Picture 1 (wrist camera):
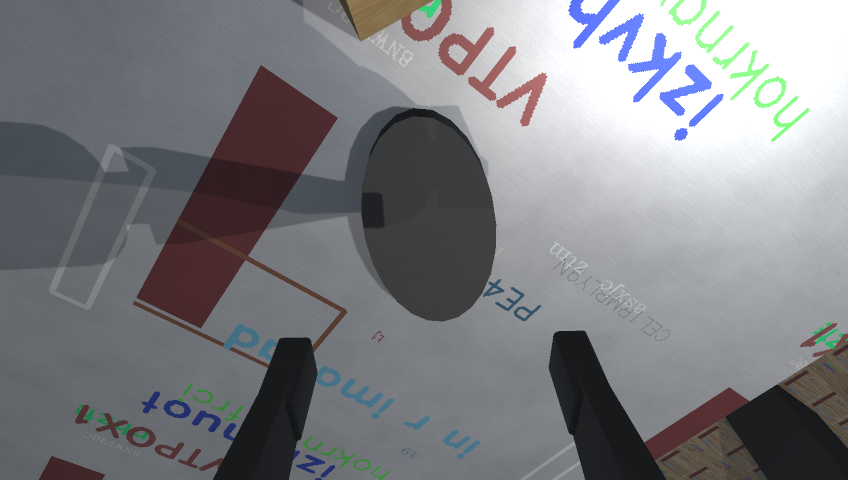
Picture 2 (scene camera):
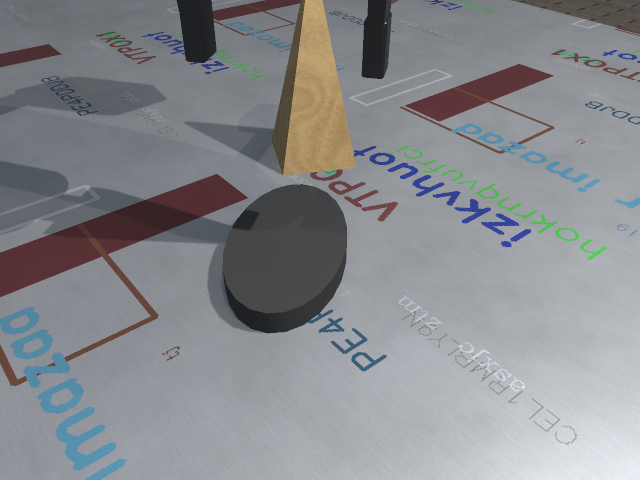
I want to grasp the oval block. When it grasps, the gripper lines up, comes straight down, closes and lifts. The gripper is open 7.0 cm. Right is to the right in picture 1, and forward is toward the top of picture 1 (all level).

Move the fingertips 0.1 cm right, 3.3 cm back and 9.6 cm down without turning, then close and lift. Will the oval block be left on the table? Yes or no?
No

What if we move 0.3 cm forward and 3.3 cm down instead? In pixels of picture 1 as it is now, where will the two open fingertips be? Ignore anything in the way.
(332, 281) and (529, 276)

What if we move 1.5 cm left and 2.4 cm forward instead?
(247, 290) and (506, 283)

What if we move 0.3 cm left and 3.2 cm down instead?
(324, 290) and (521, 285)

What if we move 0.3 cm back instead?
(315, 363) and (549, 357)
